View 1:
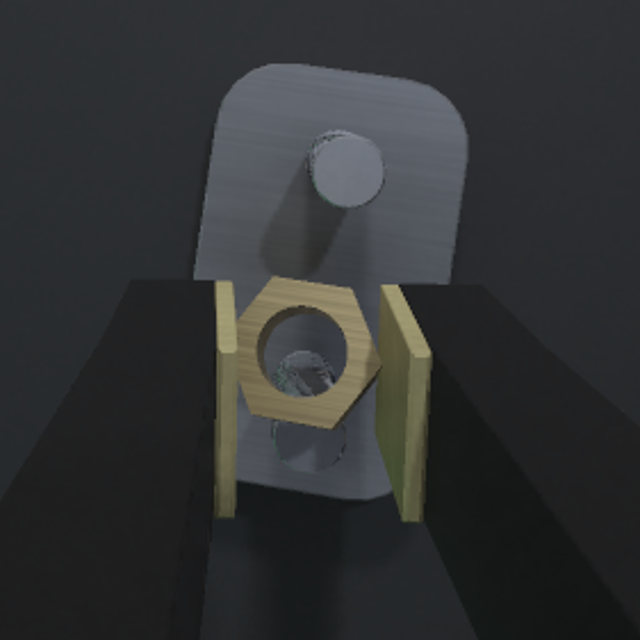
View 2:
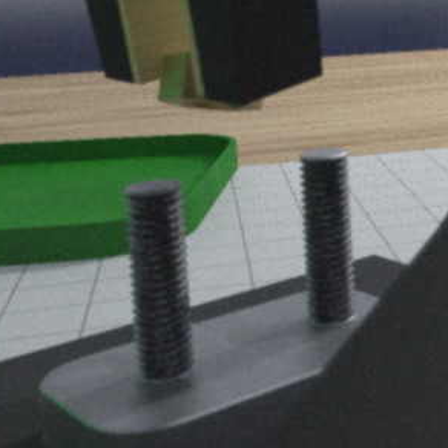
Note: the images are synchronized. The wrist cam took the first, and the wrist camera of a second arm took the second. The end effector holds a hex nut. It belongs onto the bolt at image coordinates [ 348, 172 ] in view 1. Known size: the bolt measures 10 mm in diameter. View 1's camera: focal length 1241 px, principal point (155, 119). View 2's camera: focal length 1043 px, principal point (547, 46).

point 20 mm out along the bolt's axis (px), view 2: (318, 53)
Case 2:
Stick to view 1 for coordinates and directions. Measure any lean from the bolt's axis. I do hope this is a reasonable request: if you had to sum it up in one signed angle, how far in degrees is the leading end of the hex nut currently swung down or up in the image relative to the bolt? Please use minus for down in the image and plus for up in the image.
-16°
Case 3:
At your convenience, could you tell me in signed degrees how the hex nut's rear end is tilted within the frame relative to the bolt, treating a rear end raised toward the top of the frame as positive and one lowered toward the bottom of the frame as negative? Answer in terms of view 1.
+16°
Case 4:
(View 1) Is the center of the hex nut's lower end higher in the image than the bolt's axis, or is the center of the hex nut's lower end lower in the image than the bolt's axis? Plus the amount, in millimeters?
lower, 21.9 mm
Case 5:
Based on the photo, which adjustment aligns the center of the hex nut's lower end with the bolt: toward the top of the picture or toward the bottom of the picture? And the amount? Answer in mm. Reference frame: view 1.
up, 21.9 mm
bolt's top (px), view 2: (323, 152)
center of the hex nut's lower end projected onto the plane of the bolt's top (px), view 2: (213, 170)
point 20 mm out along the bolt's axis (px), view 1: (358, 180)
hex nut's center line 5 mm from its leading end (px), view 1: (304, 353)
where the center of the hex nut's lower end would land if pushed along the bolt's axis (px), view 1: (305, 338)
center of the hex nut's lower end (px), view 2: (210, 106)
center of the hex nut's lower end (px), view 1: (307, 357)
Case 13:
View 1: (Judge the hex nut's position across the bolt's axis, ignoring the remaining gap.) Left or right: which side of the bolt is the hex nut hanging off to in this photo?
left
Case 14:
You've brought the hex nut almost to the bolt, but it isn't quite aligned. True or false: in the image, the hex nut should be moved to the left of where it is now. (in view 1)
False
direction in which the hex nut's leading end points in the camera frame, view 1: [0.19, 0.26, 0.95]
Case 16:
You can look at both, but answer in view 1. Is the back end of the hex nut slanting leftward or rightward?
It slants leftward.
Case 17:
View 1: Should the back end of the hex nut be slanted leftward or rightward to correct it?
It should be slanted rightward.
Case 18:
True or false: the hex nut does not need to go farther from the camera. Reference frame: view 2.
False
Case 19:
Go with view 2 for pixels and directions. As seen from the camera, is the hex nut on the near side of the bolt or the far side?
near
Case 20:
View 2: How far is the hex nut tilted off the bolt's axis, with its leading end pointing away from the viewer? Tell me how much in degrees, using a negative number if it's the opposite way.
-14
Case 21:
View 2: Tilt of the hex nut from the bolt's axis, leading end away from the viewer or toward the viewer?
toward
